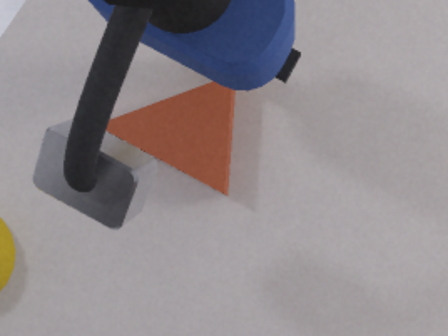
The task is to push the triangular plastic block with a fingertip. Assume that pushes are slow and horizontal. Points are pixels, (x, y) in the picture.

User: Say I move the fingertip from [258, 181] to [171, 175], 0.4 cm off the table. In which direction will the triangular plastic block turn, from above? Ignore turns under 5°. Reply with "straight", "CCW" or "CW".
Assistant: CW
